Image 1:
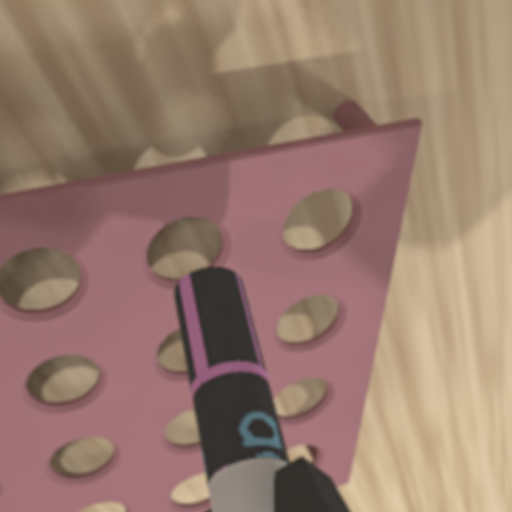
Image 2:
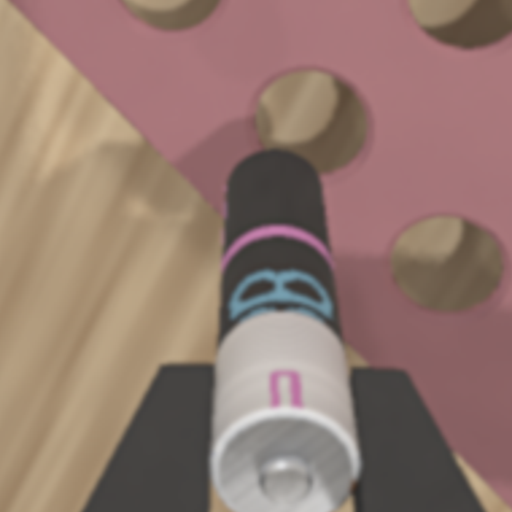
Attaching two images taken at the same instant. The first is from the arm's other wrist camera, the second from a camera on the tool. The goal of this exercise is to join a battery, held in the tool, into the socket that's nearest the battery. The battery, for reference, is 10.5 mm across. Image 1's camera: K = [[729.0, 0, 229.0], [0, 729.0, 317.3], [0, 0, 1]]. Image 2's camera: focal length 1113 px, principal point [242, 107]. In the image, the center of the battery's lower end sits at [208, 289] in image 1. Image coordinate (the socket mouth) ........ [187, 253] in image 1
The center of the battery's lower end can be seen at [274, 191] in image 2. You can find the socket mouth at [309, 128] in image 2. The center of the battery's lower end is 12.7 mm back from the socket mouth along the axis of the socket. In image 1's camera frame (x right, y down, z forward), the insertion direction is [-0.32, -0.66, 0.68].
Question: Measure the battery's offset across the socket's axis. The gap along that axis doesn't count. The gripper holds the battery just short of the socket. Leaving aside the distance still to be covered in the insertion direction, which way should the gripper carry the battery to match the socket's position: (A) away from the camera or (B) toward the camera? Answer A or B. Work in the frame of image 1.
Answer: A
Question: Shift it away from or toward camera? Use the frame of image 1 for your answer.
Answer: Away
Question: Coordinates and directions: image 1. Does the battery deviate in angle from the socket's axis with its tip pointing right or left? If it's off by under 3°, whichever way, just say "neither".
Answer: Right
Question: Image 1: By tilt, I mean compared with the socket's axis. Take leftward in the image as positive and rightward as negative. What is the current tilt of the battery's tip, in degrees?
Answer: -10°
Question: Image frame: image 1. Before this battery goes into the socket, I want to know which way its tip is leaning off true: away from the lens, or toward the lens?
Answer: Toward the lens
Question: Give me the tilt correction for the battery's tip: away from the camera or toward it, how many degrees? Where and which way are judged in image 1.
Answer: Away from the camera, 3°
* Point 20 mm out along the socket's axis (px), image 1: [226, 337]
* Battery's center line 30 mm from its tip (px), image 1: [247, 468]
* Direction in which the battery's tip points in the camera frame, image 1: [-0.18, -0.76, 0.62]
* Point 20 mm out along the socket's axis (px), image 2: [283, 201]
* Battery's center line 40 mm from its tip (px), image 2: [283, 435]
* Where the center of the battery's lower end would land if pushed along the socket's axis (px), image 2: [291, 146]
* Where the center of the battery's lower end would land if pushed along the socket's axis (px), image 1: [184, 238]
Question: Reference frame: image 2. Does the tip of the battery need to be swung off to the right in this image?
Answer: Yes.
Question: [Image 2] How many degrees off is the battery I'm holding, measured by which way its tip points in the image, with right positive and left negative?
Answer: -10°
